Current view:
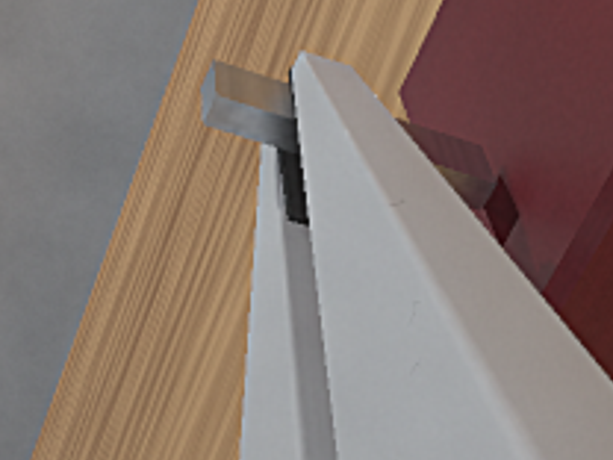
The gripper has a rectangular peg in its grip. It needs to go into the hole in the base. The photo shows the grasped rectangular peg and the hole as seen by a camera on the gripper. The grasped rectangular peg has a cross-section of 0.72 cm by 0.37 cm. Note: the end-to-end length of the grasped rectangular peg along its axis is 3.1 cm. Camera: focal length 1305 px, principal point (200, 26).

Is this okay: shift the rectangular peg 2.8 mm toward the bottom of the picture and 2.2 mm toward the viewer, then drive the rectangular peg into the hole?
Not yet. Twist the rectangular peg 3° anticlockwise, as seen from its rear end. Then make that move, and push it straight in.

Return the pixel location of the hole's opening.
(501, 211)

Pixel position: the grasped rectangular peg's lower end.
(481, 177)

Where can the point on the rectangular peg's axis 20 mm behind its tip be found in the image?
(309, 123)

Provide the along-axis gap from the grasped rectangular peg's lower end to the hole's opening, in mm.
2.2

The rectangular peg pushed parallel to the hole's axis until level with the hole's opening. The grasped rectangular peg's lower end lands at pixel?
(499, 183)
